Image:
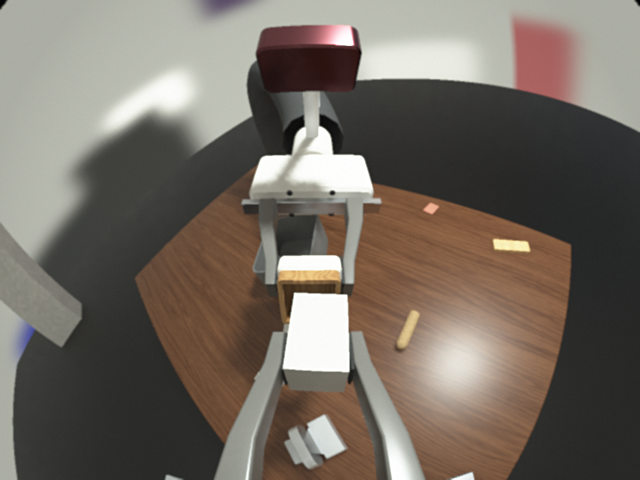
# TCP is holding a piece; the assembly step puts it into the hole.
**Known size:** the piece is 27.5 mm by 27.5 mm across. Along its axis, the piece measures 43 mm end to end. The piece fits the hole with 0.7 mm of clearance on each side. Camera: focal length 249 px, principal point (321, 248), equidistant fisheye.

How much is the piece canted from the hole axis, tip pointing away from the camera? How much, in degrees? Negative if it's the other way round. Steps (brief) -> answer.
Tip at (320, 310)
30 mm back along its center line: (317, 357)
If it were straight, that would be at (321, 353)
The difference has a component of 5.0 px away from the camera
At about 1.17 px/mm, that's 5.0 / 1.17 = 4.3 mm
Its back end leans asin(4.3 / 30) = 8° that way, so its tip points towards the camera
So: -8

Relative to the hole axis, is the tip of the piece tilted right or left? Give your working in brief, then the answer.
Tip at (320, 310)
30 mm back along its center line: (317, 357)
If it were straight, that would be at (321, 353)
The difference has a component of 3.7 px left
At about 2.08 px/mm, that's 3.7 / 2.08 = 1.8 mm
Its back end leans asin(1.8 / 30) = 3° that way, so its tip points right
So: right

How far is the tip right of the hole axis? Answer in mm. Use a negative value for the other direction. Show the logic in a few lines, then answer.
Tip at (320, 310), hole at (309, 304)
Gap along the axis ≈ 4.9 mm
Pushed straight in, it lands at (320, 304)
Its miss has a component of 11.1 px right
Scale that way ≈ 1.73 px/mm
Offset = 11.1 / 1.73 = 6.4 mm
So: 6.4

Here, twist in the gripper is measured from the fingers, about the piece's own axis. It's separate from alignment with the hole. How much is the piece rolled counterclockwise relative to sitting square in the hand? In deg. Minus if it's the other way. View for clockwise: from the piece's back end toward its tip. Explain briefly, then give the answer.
Across its tip, its midline runs from (296, 309) to (345, 310)
Square in the fingers, that would run from (296, 309) to (345, 311)
So it's rolled about 0°
So: 0

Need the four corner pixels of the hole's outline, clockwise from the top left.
(282, 284), (335, 284), (333, 320), (286, 321)

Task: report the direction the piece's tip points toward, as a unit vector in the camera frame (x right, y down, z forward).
[0.04, -0.61, 0.79]

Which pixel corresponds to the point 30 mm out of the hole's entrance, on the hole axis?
(308, 344)
